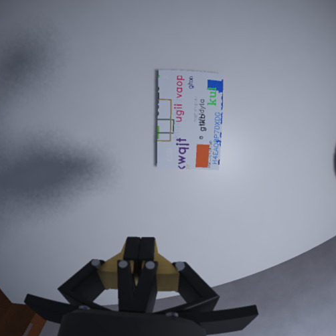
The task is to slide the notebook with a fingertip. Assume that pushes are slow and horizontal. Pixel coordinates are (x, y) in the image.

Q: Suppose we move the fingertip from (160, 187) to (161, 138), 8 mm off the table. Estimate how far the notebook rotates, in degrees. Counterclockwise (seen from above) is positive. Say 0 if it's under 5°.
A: -17
